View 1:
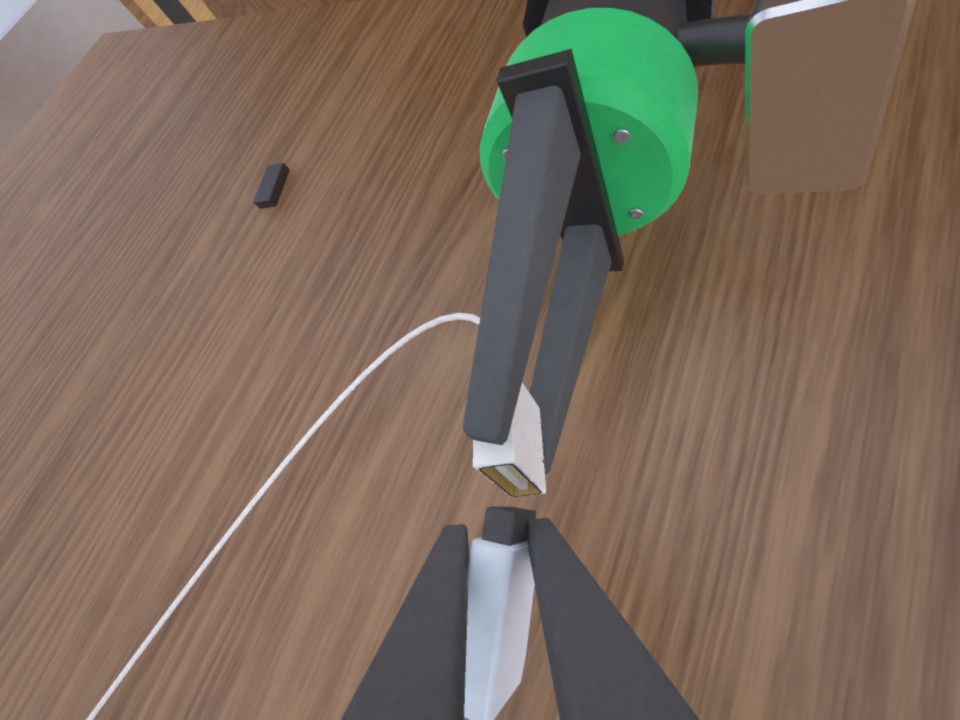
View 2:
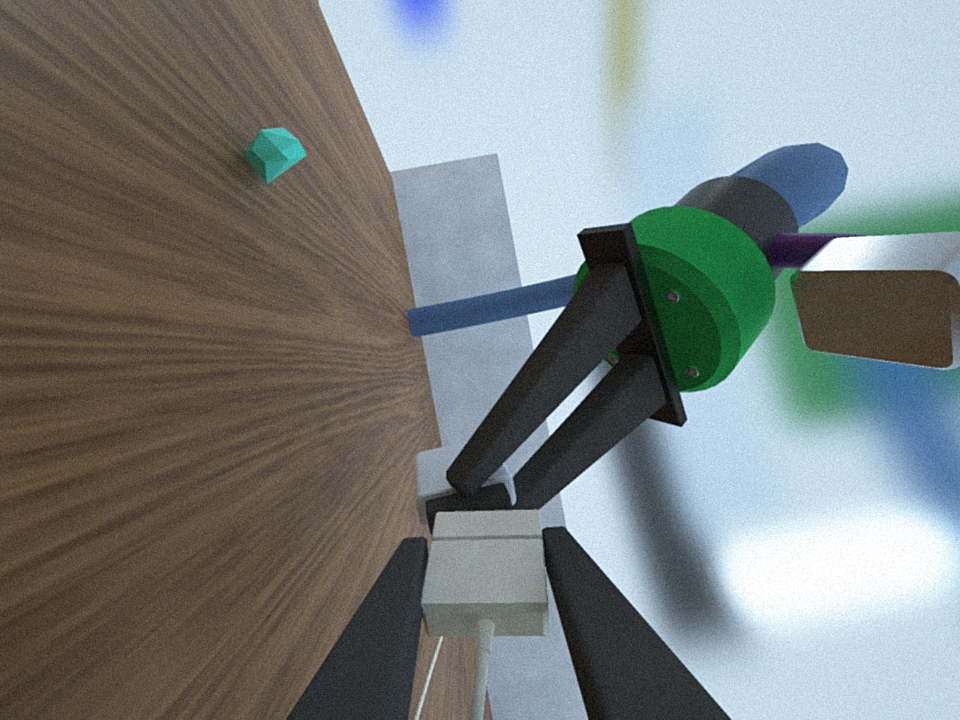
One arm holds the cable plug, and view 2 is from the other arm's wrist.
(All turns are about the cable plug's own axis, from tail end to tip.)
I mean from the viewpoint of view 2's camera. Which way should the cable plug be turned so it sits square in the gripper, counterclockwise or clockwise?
Counterclockwise
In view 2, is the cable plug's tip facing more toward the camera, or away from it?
Toward
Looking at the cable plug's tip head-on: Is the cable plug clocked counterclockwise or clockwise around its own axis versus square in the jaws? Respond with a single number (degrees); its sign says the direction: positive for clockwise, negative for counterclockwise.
18.1
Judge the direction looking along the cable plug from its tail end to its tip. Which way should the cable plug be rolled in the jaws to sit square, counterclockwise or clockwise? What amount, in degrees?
Clockwise, 18.1°
